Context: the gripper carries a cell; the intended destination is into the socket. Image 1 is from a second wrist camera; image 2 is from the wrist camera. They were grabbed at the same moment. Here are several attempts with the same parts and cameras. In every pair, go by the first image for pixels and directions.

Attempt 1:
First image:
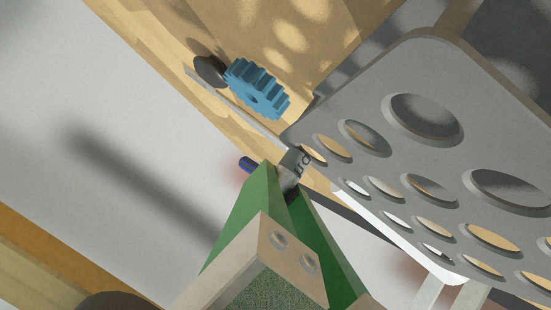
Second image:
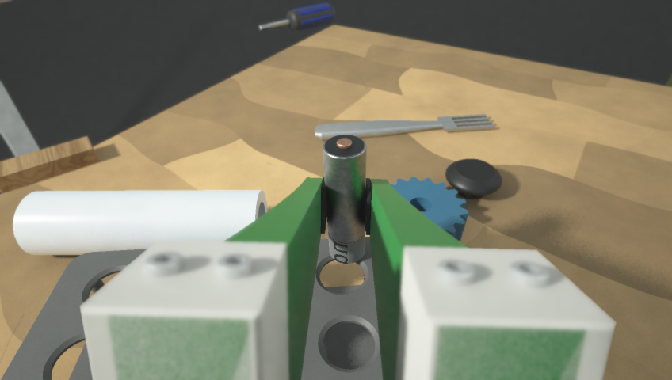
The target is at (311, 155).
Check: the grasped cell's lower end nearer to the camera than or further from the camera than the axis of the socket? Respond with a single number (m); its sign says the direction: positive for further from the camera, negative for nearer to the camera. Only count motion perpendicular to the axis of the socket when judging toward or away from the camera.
+0.0101
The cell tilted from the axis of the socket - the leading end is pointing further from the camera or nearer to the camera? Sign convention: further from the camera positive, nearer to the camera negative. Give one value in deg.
-0.7
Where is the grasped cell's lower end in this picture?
(301, 154)
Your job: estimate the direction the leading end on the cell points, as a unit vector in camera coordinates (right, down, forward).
[0.58, -0.80, 0.18]
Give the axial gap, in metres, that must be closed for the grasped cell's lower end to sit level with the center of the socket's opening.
0.0003 m

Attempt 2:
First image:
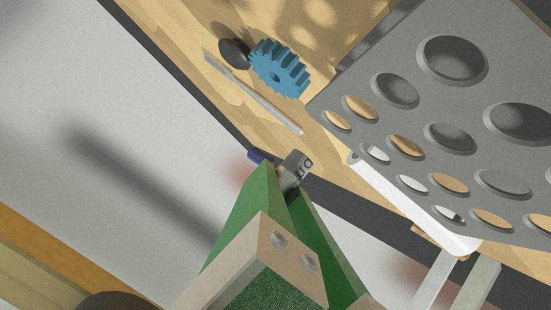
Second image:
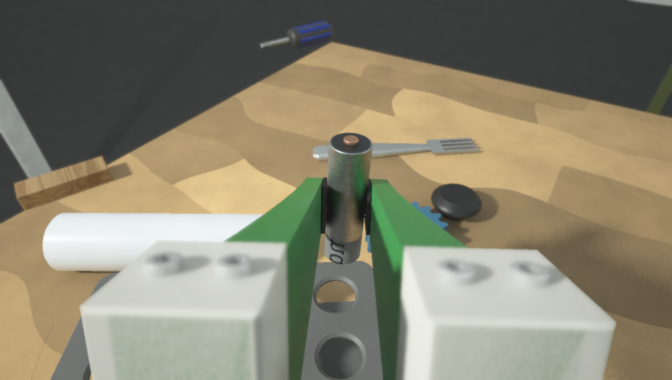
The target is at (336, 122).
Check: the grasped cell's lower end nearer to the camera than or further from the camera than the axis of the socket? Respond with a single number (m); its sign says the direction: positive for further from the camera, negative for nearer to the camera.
-0.0003
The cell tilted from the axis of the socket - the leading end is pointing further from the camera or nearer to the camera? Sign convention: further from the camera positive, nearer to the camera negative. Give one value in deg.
-2.5
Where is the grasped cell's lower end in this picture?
(304, 157)
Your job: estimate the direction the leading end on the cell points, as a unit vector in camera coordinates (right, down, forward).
[0.65, -0.75, 0.15]
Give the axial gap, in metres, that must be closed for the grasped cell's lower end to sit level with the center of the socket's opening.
0.0270 m

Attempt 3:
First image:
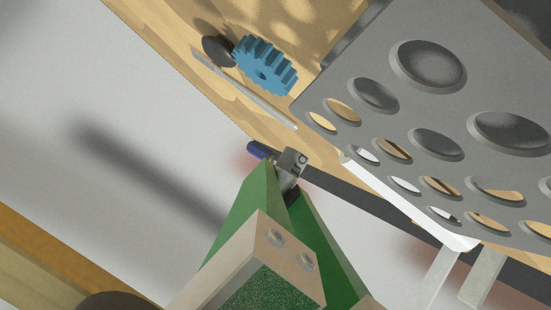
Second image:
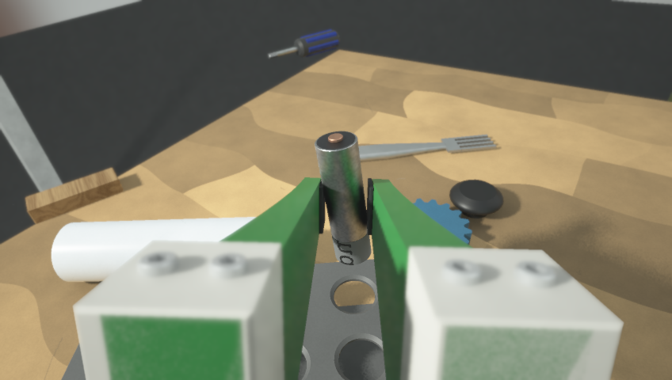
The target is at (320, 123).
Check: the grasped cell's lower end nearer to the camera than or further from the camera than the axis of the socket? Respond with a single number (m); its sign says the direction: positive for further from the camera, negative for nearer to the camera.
+0.0049
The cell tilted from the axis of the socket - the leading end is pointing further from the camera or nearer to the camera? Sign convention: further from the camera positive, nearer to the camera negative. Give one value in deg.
-5.1
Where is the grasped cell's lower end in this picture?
(297, 152)
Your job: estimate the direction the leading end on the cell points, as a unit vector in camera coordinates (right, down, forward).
[0.51, -0.86, 0.07]
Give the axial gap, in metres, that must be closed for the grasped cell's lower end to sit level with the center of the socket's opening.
0.0188 m

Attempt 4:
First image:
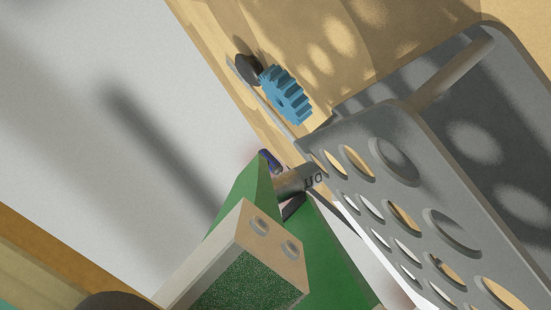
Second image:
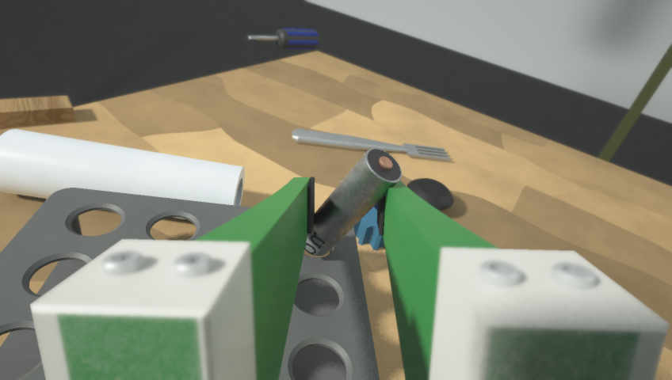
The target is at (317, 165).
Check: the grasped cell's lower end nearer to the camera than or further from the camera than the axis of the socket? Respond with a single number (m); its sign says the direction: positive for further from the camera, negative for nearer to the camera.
-0.0055
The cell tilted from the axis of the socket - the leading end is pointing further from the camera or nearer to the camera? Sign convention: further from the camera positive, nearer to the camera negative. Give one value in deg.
+17.4
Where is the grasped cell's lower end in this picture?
(314, 172)
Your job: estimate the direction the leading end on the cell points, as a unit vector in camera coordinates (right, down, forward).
[0.86, -0.35, 0.38]
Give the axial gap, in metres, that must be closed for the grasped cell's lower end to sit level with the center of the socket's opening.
0.0051 m
